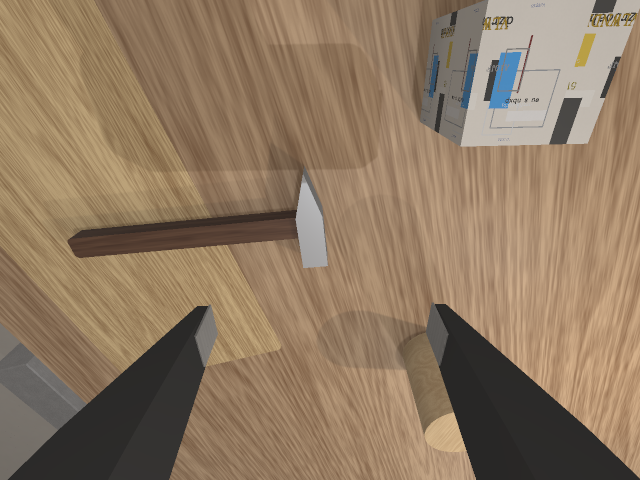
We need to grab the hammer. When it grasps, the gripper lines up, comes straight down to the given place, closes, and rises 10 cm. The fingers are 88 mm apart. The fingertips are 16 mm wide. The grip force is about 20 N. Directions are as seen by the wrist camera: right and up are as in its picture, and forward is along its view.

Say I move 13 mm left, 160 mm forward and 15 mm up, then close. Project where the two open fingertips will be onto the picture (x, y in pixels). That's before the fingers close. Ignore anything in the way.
(258, 259) and (354, 258)

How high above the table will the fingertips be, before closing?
7 mm

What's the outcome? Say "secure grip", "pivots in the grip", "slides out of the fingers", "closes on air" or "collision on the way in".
secure grip
